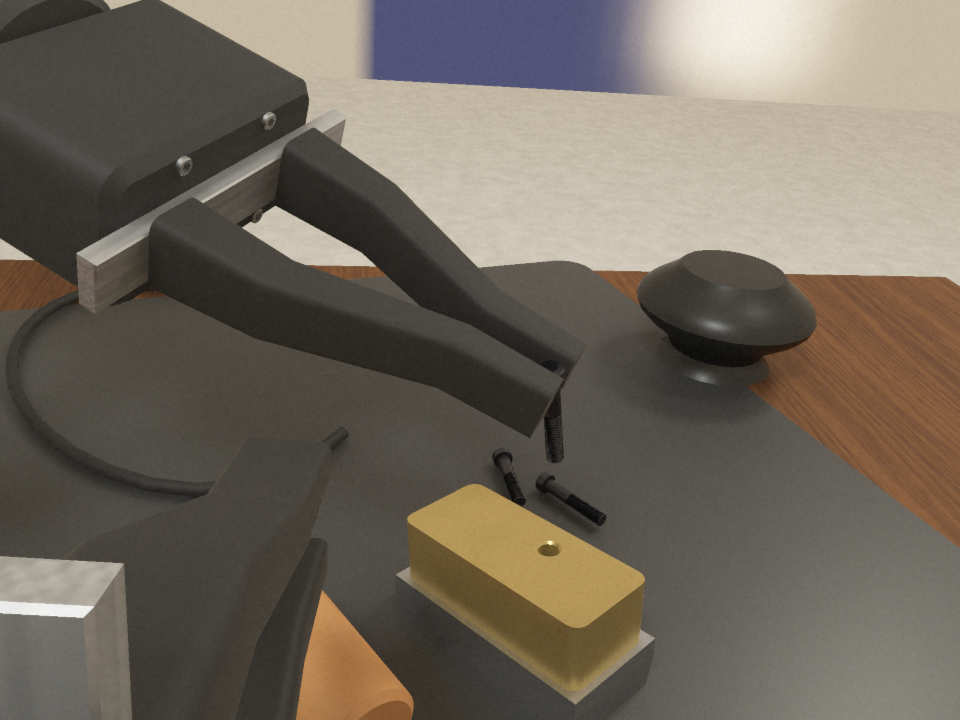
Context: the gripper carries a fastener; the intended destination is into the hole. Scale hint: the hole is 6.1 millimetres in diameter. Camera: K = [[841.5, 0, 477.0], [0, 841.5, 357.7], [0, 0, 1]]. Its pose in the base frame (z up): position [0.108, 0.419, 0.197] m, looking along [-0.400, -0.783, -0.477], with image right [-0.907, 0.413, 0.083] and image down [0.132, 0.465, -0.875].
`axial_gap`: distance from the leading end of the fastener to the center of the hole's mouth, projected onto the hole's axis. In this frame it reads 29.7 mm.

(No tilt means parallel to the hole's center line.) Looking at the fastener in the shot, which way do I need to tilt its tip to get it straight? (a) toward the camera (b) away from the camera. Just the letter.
a
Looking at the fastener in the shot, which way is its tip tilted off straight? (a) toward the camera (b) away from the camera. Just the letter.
b
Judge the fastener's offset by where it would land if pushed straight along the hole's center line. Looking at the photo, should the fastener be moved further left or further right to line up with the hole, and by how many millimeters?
Further left, 0.9 mm
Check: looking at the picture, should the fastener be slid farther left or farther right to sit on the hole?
Farther left
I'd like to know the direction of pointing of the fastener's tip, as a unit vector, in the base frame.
[-0.20, -0.01, -0.98]
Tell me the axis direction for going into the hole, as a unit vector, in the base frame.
[-0.04, 0.12, -0.99]
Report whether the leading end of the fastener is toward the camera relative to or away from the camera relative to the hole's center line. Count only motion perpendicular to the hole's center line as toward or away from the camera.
away
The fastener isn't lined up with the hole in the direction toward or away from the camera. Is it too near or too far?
Too far
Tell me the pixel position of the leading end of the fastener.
(555, 457)
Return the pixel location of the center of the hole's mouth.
(548, 548)
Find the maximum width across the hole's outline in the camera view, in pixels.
21
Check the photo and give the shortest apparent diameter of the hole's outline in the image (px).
13
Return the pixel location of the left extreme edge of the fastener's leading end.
(546, 457)
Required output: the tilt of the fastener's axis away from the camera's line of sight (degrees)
49
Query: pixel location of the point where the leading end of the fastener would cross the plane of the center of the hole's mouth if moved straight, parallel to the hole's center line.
(551, 547)
